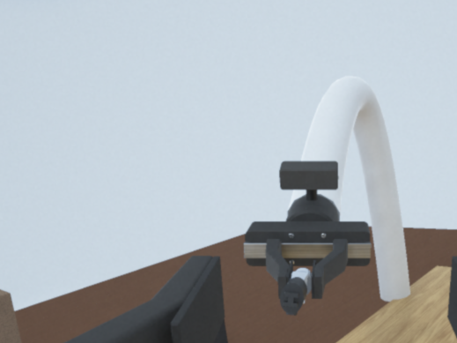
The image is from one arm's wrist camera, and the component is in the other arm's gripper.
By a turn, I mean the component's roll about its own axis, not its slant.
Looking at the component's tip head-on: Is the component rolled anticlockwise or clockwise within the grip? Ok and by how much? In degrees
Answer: 6 deg clockwise
